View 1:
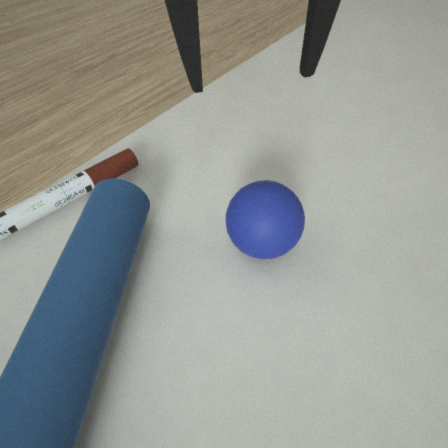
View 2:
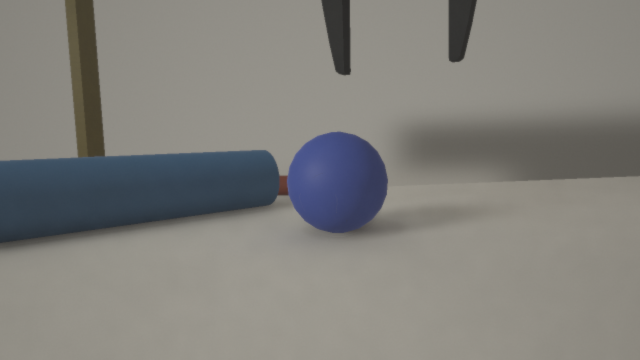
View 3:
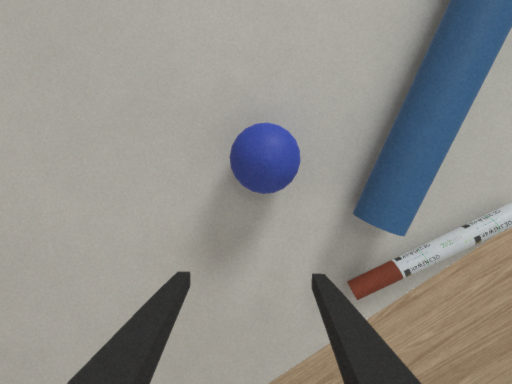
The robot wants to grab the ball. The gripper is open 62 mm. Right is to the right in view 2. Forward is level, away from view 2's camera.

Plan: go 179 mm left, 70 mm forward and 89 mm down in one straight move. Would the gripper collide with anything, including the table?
Yes
